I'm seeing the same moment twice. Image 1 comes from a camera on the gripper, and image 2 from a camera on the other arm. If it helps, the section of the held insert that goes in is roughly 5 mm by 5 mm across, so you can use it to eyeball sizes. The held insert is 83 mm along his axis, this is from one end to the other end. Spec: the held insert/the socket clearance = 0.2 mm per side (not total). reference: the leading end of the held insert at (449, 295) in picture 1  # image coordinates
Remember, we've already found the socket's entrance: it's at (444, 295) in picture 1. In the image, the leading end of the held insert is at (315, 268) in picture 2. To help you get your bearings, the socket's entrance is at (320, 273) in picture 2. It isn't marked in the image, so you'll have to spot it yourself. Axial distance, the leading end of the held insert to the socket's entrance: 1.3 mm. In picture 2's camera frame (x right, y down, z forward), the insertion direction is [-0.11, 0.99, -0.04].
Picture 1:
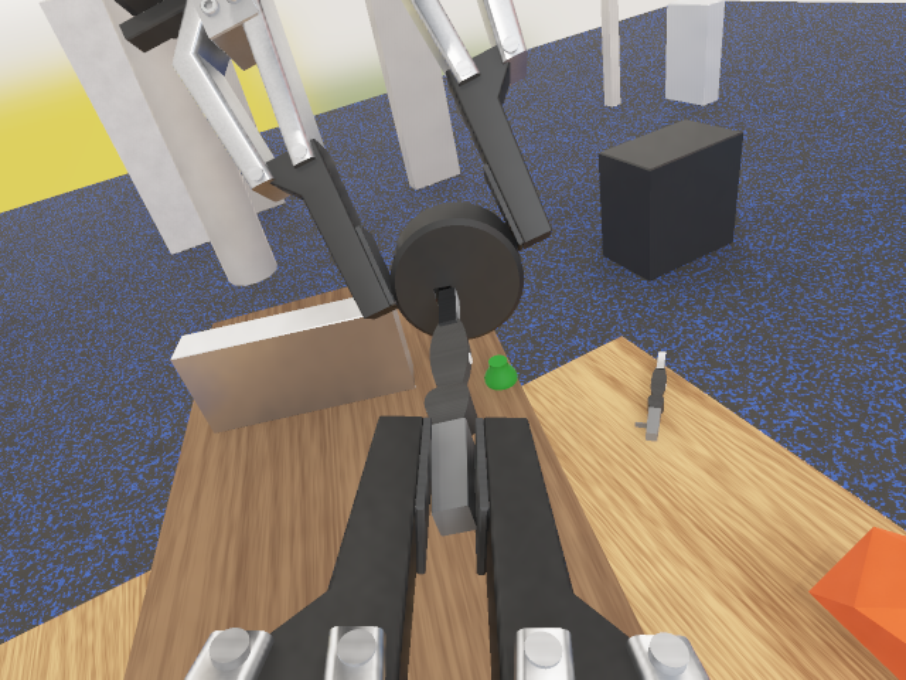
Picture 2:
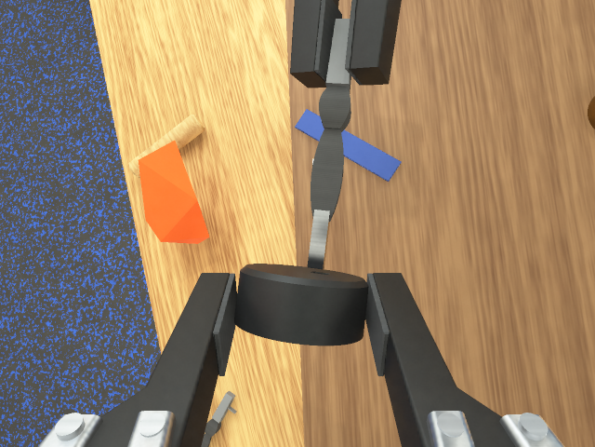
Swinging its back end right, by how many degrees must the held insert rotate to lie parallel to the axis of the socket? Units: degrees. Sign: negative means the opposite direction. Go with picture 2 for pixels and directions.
-1
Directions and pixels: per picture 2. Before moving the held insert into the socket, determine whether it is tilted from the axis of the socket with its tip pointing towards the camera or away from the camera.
Towards
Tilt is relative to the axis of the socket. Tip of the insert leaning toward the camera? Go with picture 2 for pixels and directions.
Yes
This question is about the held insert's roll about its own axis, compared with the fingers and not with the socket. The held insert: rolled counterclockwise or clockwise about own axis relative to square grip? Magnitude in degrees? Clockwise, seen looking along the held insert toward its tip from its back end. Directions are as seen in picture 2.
16° counterclockwise
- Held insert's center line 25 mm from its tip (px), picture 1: (450, 342)
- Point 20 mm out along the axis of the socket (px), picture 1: (443, 327)
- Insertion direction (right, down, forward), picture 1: [-0.01, -0.49, 0.87]
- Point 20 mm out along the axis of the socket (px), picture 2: (327, 211)
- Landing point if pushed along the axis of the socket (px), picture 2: (315, 272)
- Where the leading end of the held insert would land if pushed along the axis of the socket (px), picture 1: (449, 293)
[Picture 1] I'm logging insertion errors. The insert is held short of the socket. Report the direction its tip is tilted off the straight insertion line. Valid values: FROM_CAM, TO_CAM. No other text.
TO_CAM
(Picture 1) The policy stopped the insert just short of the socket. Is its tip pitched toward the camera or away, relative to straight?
Its tip is pitched toward the camera.
